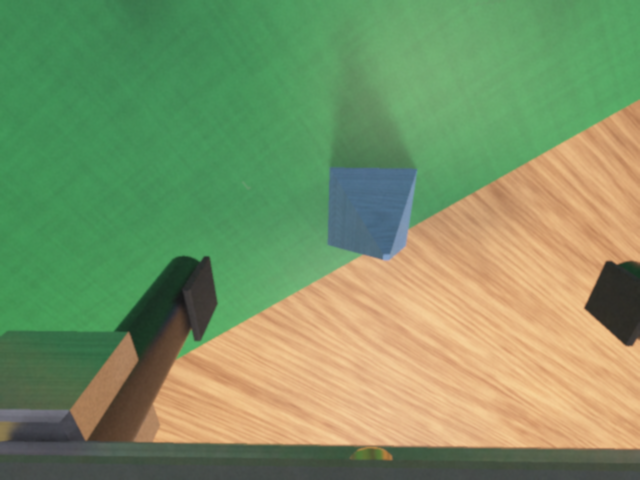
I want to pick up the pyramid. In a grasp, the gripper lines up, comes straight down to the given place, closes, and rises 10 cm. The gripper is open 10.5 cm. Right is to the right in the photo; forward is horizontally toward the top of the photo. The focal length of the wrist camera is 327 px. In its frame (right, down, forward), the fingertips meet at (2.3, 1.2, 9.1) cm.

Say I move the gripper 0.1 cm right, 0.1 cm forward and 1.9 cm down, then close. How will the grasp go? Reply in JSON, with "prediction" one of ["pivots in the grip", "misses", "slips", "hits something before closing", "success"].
{"prediction": "success"}

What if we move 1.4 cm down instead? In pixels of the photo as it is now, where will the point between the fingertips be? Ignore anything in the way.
(393, 256)

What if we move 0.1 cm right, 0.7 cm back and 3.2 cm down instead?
(384, 248)

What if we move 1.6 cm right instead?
(462, 282)

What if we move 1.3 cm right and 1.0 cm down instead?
(439, 264)

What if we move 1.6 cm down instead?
(392, 254)

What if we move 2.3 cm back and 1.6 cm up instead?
(407, 389)
